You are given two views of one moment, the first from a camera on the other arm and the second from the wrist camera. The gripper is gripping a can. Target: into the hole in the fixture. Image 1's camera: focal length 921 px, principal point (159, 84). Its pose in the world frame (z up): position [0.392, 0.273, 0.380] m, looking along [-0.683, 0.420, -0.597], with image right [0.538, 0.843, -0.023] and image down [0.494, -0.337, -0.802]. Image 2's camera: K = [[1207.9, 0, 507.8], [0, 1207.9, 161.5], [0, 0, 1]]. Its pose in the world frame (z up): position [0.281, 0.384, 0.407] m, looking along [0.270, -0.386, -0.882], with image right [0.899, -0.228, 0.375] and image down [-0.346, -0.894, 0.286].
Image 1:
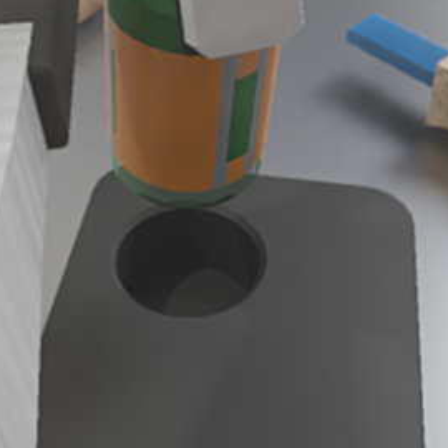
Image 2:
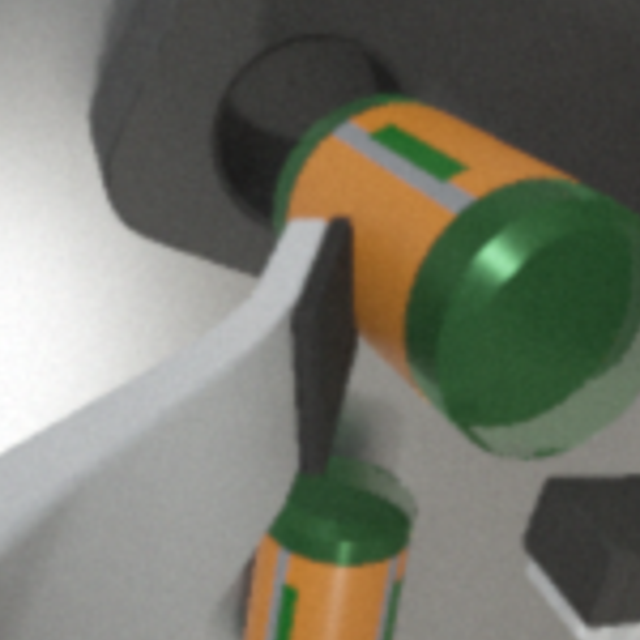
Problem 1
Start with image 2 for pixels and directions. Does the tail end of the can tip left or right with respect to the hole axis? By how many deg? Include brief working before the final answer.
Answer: Leading end at (369, 196)
30 mm back along its center line: (509, 294)
If it were straight, that would be at (462, 301)
The difference has a component of 48.6 px right
At about 10.61 px/mm, that's 48.6 / 10.61 = 4.6 mm
Its tail end leans asin(4.6 / 30) = 9° that way, so its leading end points left
Answer: Right, 9 degrees
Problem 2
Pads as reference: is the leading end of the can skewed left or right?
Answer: Left
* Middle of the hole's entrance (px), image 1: (187, 255)
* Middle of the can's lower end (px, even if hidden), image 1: (185, 155)
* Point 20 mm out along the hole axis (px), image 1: (186, 167)
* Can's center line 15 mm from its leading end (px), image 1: (189, 88)
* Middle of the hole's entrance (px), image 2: (319, 138)
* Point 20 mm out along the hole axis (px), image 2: (361, 186)
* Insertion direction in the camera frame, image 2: [-0.37, -0.29, 0.88]
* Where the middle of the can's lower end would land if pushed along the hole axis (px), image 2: (320, 140)
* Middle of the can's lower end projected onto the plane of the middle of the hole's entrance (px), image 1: (186, 256)
